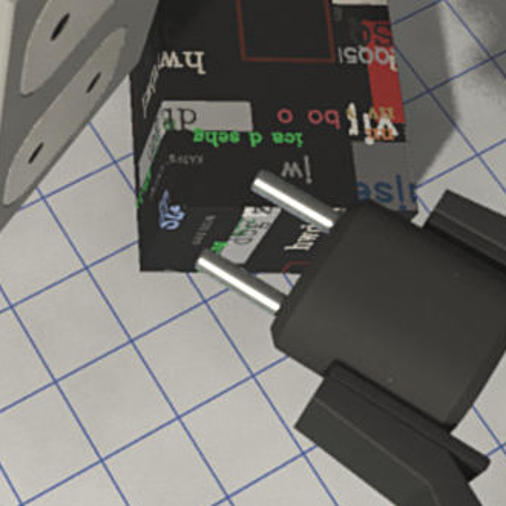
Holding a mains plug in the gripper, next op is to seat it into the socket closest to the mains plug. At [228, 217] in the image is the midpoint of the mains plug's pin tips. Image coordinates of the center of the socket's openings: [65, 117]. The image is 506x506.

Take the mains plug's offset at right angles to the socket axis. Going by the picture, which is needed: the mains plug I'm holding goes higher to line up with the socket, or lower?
lower

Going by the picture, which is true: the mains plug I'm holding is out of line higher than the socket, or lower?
higher

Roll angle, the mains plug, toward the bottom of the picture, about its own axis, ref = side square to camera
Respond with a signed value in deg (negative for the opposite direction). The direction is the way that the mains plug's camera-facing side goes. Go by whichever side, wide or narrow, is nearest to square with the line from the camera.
-25

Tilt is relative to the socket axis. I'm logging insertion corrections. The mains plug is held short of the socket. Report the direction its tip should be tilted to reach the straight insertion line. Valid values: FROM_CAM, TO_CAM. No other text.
TO_CAM

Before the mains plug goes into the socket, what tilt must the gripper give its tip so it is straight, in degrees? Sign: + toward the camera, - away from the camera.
+6°

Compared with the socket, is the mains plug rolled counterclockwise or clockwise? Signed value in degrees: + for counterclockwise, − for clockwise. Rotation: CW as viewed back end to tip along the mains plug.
+2

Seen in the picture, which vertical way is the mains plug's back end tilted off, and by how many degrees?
Up, 3°

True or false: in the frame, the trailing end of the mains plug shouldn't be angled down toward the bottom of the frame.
False

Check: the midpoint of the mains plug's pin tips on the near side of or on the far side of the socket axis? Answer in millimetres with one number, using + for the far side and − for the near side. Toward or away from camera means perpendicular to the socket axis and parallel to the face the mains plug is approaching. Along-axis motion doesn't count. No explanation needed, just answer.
-3.6

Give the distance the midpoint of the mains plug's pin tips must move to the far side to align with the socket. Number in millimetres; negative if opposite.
+3.6
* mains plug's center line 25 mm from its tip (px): [352, 290]
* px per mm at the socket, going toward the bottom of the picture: 5.3
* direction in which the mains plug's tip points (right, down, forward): [-0.80, -0.52, 0.30]
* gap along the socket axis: 35.8 mm
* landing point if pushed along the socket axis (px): [67, 108]
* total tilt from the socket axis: 7°
